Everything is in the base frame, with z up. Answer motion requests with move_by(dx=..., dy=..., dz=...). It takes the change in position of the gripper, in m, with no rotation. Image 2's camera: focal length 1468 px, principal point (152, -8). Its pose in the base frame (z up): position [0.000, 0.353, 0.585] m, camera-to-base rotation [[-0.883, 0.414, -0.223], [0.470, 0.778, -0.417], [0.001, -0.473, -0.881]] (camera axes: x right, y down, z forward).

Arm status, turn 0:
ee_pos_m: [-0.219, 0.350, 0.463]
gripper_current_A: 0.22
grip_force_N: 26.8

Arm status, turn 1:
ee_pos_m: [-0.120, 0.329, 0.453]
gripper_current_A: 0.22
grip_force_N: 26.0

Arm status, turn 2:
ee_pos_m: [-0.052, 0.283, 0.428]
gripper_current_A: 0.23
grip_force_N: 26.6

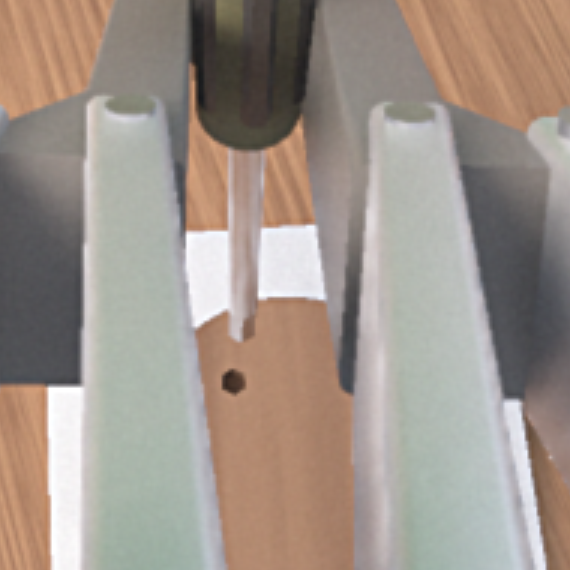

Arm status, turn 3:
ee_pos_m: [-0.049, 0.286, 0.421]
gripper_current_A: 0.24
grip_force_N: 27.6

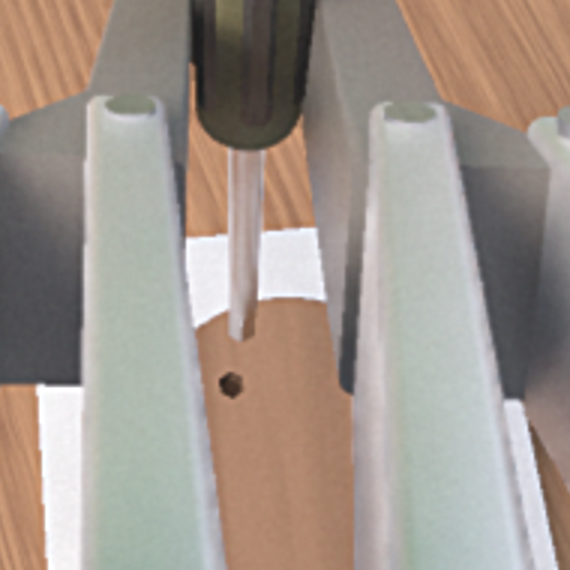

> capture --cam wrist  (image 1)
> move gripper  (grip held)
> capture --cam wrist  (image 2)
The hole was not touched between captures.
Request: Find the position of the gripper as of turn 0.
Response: [-0.219, 0.350, 0.463]
